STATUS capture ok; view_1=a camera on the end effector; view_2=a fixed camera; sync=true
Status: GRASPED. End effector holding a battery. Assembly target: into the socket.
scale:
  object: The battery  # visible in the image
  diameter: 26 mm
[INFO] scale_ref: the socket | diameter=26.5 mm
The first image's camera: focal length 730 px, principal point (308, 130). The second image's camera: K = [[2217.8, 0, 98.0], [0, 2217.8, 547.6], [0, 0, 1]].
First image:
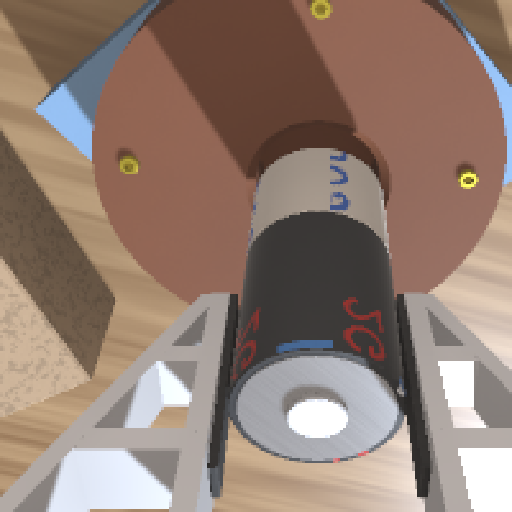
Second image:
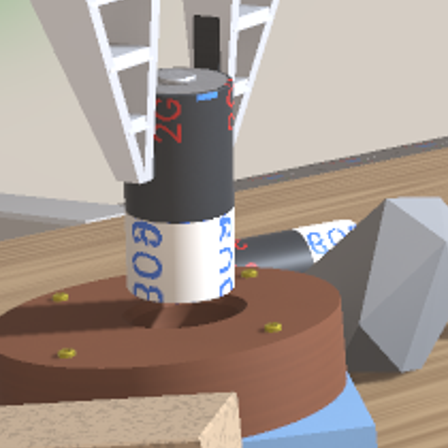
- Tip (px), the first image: (318, 200)
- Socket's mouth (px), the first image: (318, 186)
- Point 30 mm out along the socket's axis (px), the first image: (320, 272)
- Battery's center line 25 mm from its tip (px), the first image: (318, 288)
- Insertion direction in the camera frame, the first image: [0.00, -0.43, 0.90]
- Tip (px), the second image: (181, 286)
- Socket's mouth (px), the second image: (184, 310)
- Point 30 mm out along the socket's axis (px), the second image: (171, 188)
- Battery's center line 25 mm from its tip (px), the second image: (178, 185)
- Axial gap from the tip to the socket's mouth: 0.6 cm
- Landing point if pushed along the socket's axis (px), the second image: (183, 310)
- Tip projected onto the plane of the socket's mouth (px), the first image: (318, 185)
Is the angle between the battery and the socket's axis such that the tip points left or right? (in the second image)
Left
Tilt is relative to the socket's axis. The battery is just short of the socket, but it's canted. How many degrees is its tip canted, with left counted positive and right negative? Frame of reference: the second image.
+5°
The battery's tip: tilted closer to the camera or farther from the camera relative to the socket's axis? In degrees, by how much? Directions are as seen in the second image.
5 deg farther
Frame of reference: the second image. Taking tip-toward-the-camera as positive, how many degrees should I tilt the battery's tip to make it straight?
5 degrees
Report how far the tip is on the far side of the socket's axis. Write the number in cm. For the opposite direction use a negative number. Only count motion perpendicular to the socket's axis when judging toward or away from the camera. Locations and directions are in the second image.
0.0
